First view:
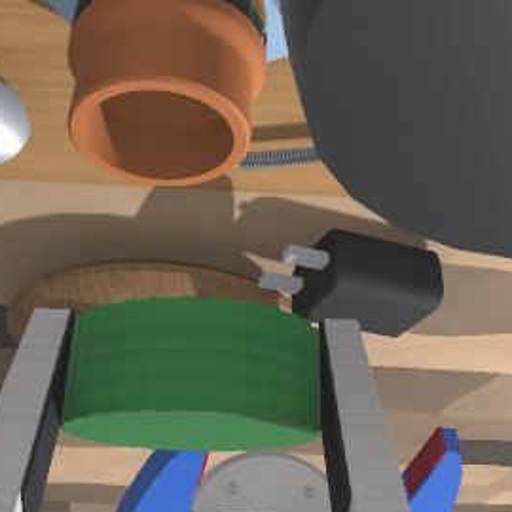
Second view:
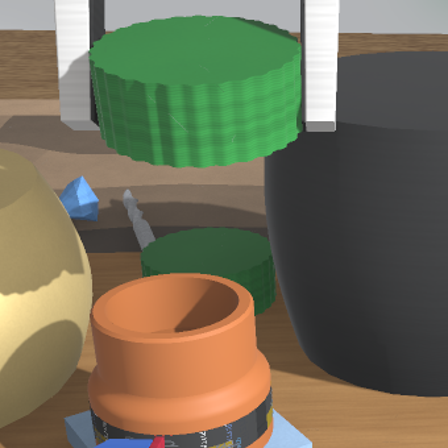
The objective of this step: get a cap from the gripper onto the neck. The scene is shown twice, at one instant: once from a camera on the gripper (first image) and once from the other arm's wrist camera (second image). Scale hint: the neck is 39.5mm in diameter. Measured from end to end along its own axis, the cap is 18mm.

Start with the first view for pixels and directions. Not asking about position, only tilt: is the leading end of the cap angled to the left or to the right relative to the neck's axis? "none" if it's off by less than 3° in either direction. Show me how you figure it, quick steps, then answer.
Leading end at (198, 334)
10 mm back along its center line: (194, 389)
If it were straight, that would be at (194, 387)
The difference has a component of 0.6 px to the right
At about 5.6 px/mm, that's 0.6 / 5.6 = 0.1 mm
Its tail end leans asin(0.1 / 10) = 1° that way, so its leading end points to the left
Answer: none
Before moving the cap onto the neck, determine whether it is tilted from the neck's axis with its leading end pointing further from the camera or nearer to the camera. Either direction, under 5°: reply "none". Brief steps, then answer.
Leading end at (198, 334)
10 mm back along its center line: (194, 389)
If it were straight, that would be at (194, 387)
The difference has a component of 2.5 px further from the camera
At about 1.9 px/mm, that's 2.5 / 1.9 = 1.3 mm
Its tail end leans asin(1.3 / 10) = 7° that way, so its leading end points nearer to the camera
Answer: nearer
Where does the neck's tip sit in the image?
(159, 138)
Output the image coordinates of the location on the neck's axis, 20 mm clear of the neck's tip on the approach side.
(150, 217)
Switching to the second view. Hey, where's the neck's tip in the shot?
(172, 303)
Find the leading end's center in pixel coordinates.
(203, 125)
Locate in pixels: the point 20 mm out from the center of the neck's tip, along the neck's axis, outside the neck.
(164, 227)
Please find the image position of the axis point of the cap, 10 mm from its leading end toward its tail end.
(199, 82)
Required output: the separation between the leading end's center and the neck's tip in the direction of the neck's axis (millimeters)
44.3 mm
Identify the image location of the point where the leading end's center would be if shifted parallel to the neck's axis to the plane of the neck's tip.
(218, 303)
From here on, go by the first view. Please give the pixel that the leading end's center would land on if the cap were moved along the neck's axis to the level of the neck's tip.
(211, 142)
